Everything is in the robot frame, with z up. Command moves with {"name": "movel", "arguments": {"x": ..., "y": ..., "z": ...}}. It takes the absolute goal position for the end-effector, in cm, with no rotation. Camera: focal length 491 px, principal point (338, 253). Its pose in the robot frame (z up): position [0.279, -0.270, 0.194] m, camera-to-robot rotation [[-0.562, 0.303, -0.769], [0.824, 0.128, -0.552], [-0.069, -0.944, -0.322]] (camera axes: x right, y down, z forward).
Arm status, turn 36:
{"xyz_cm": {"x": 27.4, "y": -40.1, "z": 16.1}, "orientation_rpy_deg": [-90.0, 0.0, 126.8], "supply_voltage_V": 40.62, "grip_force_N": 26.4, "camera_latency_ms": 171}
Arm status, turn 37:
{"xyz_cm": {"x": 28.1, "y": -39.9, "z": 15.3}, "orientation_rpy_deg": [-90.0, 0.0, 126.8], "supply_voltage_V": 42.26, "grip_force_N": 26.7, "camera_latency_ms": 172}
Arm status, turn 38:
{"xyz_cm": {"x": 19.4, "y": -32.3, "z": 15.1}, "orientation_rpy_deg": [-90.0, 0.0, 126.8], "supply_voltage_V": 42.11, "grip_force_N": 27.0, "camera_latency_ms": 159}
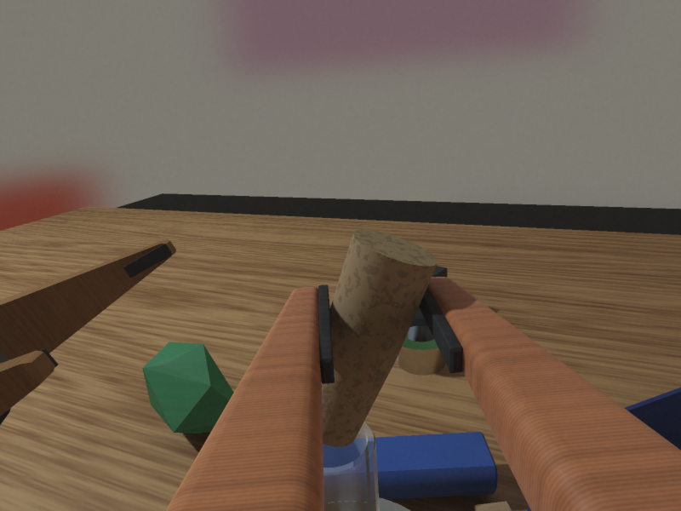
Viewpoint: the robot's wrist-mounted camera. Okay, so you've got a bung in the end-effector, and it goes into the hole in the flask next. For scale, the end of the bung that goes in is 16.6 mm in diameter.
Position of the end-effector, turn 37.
{"x": 28.1, "y": -39.9, "z": 15.3}
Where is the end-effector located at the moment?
{"x": 19.4, "y": -32.3, "z": 15.1}
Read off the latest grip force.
27.0 N
